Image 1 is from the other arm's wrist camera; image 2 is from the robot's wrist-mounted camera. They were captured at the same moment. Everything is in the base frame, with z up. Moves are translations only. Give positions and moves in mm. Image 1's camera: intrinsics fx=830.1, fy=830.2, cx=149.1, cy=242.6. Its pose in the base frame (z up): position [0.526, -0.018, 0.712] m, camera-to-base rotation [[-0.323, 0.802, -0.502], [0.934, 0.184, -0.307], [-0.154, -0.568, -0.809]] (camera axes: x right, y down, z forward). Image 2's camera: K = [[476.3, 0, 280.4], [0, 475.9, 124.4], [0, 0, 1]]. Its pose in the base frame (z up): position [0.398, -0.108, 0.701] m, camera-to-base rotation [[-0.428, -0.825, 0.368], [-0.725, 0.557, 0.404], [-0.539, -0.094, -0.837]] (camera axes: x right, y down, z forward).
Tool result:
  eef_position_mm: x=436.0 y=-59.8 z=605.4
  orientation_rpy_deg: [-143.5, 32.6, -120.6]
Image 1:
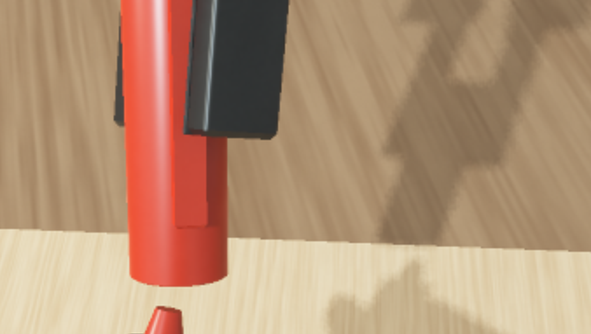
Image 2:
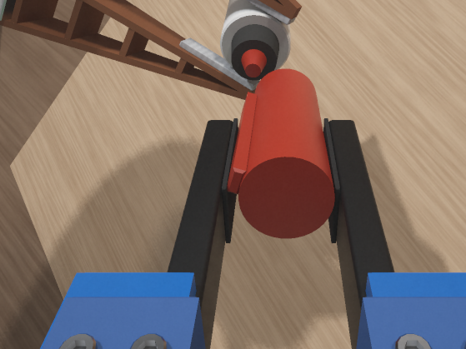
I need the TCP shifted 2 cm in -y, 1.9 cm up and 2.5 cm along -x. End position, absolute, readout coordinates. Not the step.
x=411.0 y=-79.8 z=624.4
